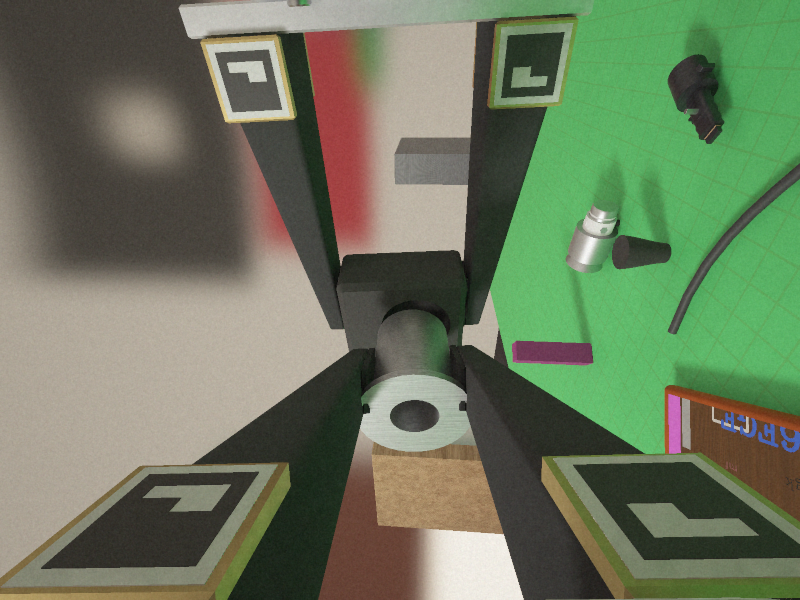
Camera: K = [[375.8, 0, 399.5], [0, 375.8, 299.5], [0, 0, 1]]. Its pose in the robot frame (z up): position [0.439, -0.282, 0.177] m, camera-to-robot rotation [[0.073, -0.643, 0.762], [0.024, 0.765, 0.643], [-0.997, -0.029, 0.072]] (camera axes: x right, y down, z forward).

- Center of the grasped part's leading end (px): (412, 337)
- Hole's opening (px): (416, 326)
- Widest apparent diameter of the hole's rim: 69 px
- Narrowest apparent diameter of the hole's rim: 49 px
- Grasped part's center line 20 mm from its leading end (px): (413, 380)
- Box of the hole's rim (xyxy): [381, 300, 450, 349]
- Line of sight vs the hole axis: 44°
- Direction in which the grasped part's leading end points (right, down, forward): [0.01, -0.57, 0.82]
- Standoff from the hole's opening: 3.4 mm
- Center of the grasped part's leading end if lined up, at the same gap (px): (416, 333)
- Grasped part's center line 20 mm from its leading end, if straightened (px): (413, 384)
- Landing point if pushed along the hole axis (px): (411, 330)

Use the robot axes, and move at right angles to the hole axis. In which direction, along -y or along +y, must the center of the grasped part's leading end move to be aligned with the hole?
-y

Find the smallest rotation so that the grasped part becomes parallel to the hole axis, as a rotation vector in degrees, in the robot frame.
[0, 0, -5]

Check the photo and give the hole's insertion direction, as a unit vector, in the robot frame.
[1.00, 0.00, 0.07]

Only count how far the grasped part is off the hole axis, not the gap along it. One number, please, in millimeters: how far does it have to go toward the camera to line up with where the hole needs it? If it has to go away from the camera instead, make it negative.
+1.8 mm

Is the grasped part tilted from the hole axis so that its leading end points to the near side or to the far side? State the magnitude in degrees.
Far side, 5°

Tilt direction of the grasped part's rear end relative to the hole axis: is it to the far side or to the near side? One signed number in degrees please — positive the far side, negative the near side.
-5

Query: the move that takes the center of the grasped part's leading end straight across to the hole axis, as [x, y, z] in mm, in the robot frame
[0.1, -1.8, -1.5]
